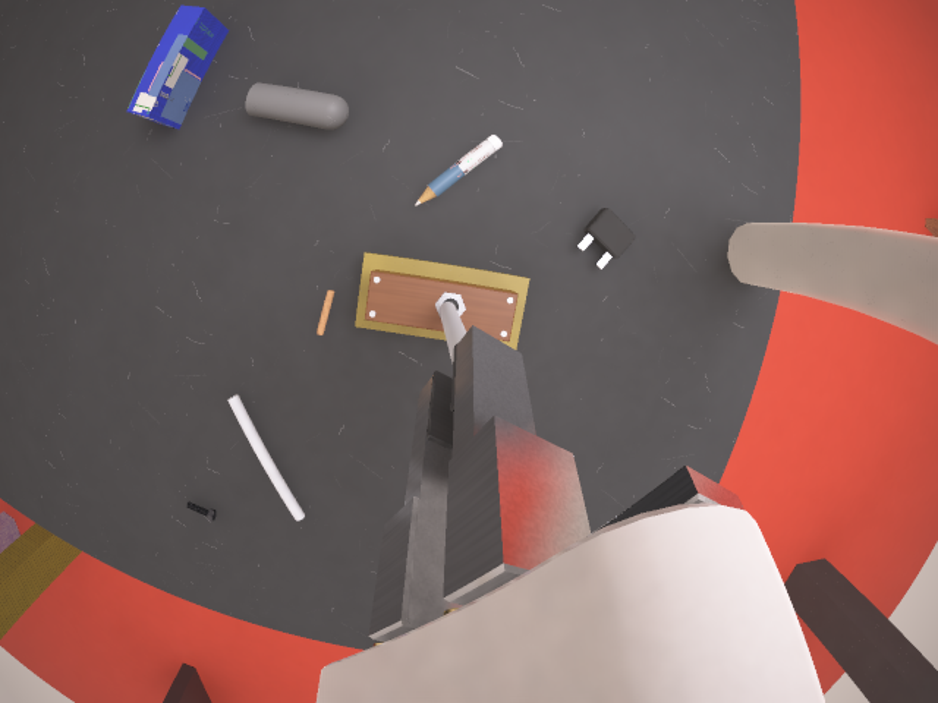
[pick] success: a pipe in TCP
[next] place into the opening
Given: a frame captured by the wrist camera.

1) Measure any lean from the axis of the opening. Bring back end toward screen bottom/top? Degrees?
Toward screen top, 4°

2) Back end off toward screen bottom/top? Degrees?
Toward screen bottom, 4°

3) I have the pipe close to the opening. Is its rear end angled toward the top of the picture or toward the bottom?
Bottom

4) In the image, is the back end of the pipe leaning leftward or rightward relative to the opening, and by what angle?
Rightward, 4°

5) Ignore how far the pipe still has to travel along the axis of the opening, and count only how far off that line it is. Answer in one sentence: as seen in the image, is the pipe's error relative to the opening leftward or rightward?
Its error is leftward.

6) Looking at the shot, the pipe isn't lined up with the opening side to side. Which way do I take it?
Right

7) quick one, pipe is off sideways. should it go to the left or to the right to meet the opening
to the right

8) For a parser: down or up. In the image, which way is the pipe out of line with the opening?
down

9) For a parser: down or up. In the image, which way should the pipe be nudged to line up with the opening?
up
